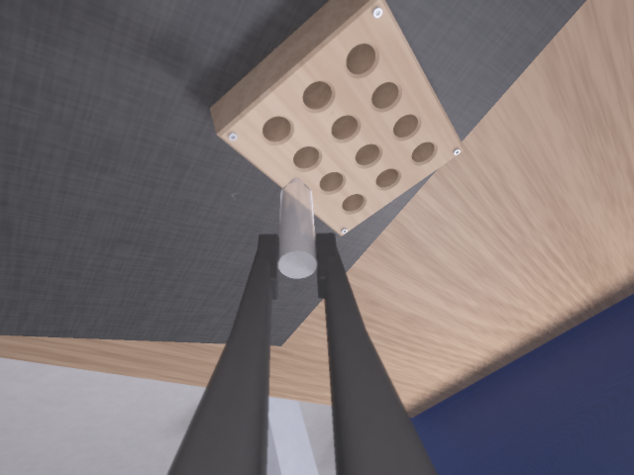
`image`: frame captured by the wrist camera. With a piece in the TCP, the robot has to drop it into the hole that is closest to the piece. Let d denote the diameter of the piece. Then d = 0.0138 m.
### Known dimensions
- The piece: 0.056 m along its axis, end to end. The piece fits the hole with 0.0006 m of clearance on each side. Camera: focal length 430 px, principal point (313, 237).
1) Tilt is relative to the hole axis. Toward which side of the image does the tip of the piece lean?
Right

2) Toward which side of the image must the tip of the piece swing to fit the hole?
Left

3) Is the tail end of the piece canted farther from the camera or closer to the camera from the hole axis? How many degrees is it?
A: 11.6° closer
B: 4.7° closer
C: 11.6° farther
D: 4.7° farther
A

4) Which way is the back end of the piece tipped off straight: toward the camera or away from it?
The back end is tipped toward the camera.

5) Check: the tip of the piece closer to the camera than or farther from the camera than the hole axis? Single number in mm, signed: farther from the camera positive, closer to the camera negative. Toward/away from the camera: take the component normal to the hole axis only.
0.8

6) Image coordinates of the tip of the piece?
(296, 179)

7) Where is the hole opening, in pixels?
(277, 130)

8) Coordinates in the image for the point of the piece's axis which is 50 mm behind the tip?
(297, 254)

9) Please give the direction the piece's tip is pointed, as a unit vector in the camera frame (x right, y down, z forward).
[-0.04, -0.65, 0.76]

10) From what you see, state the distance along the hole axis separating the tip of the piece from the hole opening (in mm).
38.3 mm

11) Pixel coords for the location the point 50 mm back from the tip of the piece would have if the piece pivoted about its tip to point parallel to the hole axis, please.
(329, 262)

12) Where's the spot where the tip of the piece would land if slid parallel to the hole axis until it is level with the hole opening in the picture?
(276, 132)
